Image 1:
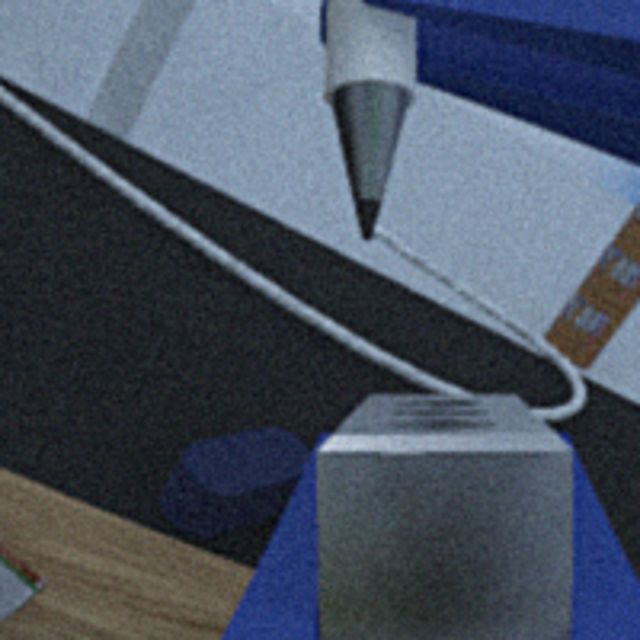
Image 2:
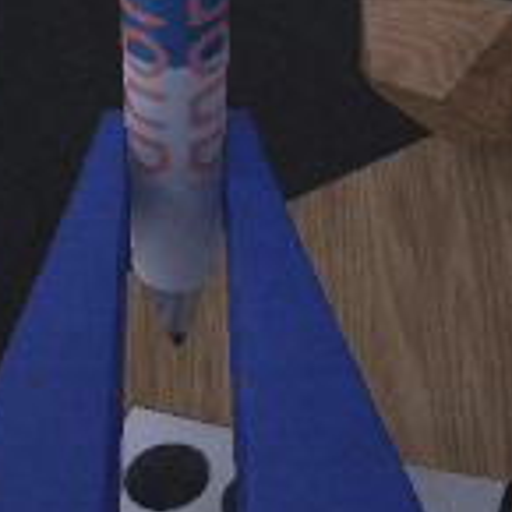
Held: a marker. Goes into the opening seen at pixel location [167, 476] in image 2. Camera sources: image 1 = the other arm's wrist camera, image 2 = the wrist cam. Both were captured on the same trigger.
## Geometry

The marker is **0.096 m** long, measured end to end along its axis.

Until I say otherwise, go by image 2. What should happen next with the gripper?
Swing the marker's tail end 9 degrees left and 7 degrees away from the camera, pivoting on its leading end. Move the marker 8.5 mm left and 6.4 mm toward the camera. Then push it straight in.
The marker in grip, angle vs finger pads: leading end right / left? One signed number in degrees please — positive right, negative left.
0
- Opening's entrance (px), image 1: [439, 424]
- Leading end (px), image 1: [367, 239]
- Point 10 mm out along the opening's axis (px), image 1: [438, 353]
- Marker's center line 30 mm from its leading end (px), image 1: [370, 51]
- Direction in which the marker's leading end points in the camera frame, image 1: [0.00, 0.96, -0.27]
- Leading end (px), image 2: [177, 344]
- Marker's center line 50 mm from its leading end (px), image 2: [175, 126]
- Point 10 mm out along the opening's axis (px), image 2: [156, 443]
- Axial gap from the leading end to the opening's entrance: 26.4 mm
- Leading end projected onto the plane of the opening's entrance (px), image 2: [204, 437]
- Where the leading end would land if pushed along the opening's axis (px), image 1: [367, 422]
